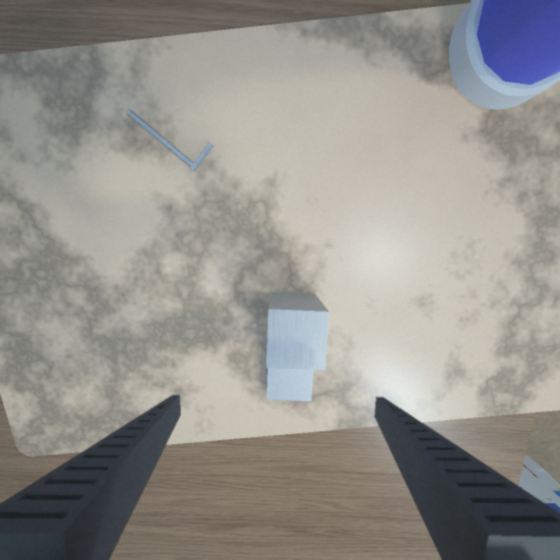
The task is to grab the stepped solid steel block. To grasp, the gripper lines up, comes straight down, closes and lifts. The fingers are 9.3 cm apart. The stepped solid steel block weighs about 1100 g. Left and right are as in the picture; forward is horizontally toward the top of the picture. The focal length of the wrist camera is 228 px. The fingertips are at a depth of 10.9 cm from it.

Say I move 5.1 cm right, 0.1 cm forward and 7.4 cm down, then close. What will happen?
A finger hits the stepped solid steel block on the way in.

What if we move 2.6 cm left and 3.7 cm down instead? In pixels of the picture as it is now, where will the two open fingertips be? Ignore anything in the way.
[165, 364] and [310, 366]

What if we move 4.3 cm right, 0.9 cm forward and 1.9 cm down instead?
[271, 366] and [438, 368]

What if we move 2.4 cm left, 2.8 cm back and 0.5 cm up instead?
[129, 466] and [326, 468]
